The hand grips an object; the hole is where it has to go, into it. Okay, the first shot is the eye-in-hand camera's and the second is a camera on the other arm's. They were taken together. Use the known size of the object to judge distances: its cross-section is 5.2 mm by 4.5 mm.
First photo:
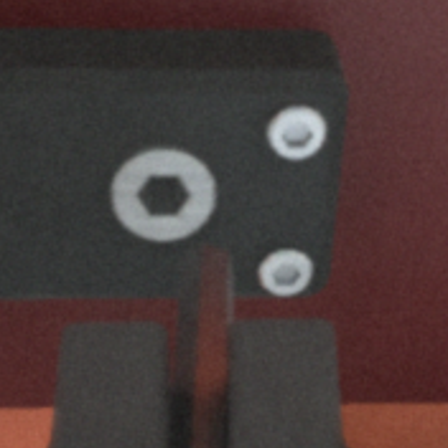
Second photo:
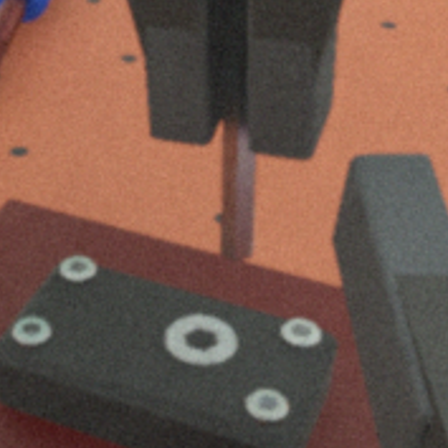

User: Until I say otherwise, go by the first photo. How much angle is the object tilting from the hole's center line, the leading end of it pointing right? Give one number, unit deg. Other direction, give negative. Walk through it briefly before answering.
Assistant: Leading end at (207, 265)
20 mm back along its center line: (202, 385)
If it were straight, that would be at (220, 394)
The difference has a component of 17.9 px left
At about 11.72 px/mm, that's 17.9 / 11.72 = 1.5 mm
Its tail end leans asin(1.5 / 20) = 4° that way, so its leading end points right
Final answer: 4

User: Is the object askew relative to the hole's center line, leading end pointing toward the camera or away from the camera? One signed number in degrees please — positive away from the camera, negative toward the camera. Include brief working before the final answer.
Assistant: If it were straight, the object would be seen about 34° from end-on
It's seen about 31° from end-on
Its tail end leans 34 - 31 = 3° toward the camera, so its leading end points away from the camera
Final answer: 3

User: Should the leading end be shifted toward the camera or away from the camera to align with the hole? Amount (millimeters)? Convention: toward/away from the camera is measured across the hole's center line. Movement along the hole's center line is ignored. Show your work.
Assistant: The first photo: leading end at (207, 265), hole at (163, 198)
The second photo: leading end at (237, 253), hole at (201, 337)
Let g be the gap along the axis, d the offset away from the first photo's camera, and s the offset to the right in the first photo
s ≈ 3.8 mm
In the first photo it looks 6.5 mm out along the axis: 0.51 g + 0.86 d - 0.02 s = 6.5
In the second photo it looks 12.6 mm out along the axis: 0.74 g - 0.66 d - 0.14 s = 12.6
Solving: g = 16.1 mm, d = -1.9 mm
Final answer: Away, 1.9 mm

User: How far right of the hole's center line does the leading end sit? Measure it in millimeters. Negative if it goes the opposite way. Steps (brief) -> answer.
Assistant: Leading end at (207, 265), hole at (163, 198)
Gap along the axis ≈ 16.0 mm
Pushed straight in, it lands at (198, 179)
Its miss has a component of 36.5 px right
Scale that way ≈ 9.55 px/mm
Offset = 36.5 / 9.55 = 3.8 mm
Final answer: 3.8

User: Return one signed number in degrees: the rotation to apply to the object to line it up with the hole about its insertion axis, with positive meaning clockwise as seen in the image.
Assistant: -18

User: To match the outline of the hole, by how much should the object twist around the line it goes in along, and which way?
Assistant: Anticlockwise, 18°.

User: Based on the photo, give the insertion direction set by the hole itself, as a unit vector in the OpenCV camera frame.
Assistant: [-0.06, -0.67, 0.74]

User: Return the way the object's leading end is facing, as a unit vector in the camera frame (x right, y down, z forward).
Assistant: [0.02, -0.63, 0.78]

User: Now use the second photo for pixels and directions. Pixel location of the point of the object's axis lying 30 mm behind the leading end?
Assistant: (242, 59)

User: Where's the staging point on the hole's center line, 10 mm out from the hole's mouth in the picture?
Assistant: (205, 287)

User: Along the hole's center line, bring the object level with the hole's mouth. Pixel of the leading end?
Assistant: (228, 335)
